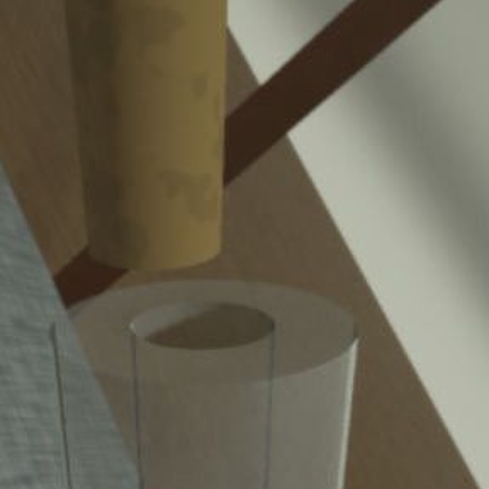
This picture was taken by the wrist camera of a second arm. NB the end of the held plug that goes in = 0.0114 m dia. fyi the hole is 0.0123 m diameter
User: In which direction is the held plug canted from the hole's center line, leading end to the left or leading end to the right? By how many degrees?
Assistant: 0.2° left
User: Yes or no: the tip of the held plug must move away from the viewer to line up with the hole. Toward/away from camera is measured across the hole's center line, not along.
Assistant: Yes
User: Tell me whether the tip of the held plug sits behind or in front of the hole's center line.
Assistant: In front
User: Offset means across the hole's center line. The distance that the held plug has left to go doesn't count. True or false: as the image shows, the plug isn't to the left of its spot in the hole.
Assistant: False
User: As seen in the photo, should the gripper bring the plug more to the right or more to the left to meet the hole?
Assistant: It should bring it more to the right.
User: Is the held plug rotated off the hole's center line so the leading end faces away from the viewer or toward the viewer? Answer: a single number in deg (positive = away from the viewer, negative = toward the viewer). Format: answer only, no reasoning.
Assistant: 3.5
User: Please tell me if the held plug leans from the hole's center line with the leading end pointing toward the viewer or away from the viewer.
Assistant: Away
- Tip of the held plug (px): [154, 247]
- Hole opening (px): [202, 323]
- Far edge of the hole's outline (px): [200, 301]
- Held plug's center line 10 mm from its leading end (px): [150, 111]
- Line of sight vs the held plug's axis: 72.5°
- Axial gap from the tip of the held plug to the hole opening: 6.7 mm
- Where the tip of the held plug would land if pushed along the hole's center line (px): [157, 328]
